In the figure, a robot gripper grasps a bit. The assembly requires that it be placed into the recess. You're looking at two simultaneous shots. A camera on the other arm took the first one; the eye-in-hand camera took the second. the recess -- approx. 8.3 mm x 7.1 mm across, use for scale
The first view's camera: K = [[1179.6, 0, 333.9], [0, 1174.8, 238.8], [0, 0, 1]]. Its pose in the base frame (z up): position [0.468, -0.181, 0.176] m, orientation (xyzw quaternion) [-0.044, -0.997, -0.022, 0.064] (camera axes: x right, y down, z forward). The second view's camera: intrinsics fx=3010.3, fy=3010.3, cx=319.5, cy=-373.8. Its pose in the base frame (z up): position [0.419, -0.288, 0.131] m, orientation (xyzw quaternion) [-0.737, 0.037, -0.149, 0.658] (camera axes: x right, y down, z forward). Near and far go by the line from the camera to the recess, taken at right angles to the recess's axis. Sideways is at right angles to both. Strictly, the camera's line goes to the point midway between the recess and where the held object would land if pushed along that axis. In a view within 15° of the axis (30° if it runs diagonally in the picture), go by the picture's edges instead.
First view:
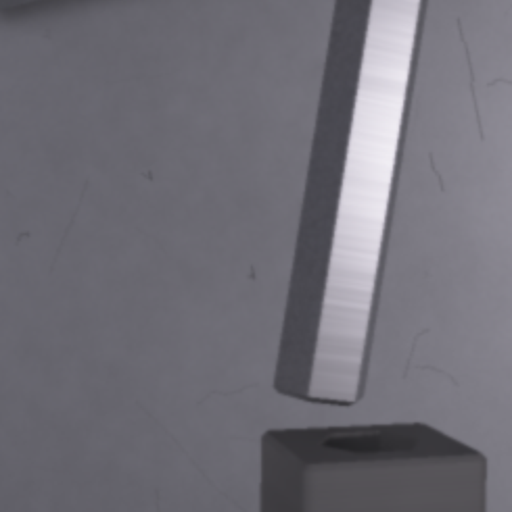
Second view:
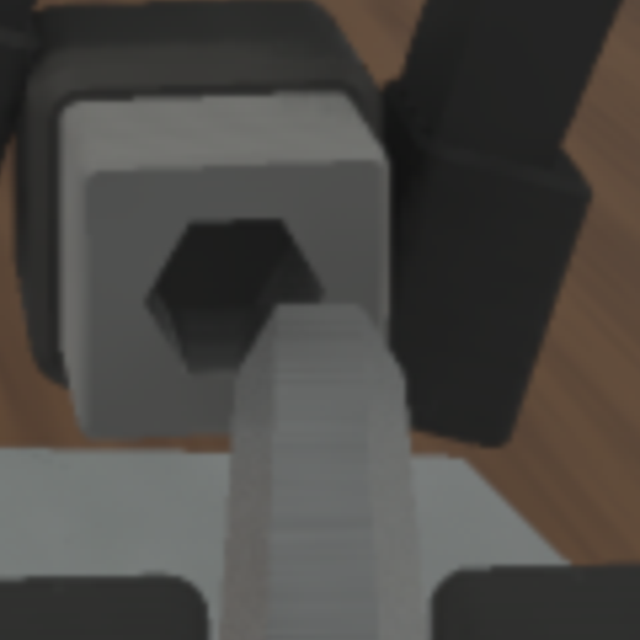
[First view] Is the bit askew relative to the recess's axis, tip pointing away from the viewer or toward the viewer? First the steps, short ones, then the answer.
If it were straight, the bit would be seen about 80° from end-on
It's seen about 82° from end-on
Its back end leans 82 - 80 = 2° away from the viewer, so its tip points toward the viewer
Answer: toward

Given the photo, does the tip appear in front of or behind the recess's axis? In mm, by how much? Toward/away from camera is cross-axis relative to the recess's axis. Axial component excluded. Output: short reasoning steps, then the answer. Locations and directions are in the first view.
The first view: tip at (317, 397), recess at (369, 441)
The second view: tip at (319, 371), recess at (235, 297)
Let g be the gap along the axis, d the offset away from the first view's camera, and s the offset to the right in the first view
s ≈ -3.9 mm
In the first view it looks 3.2 mm out along the axis: 0.98 g + 0.21 d = 3.2
In the second view it looks 4.4 mm out along the axis: 0.35 g + 0.74 d - 0.58 s = 4.4
Solving: g = 2.9 mm, d = 1.5 mm
Answer: behind, 1.5 mm

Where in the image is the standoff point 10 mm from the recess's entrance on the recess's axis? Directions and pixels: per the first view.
(371, 309)

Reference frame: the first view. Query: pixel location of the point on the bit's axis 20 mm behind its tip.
(359, 140)

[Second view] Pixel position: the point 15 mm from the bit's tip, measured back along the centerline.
(321, 508)

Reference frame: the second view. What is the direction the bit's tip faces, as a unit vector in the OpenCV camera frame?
[0.00, -0.11, 0.99]

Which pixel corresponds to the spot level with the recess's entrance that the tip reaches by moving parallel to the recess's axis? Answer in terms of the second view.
(308, 347)

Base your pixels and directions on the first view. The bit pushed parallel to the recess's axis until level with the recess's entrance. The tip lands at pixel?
(317, 437)
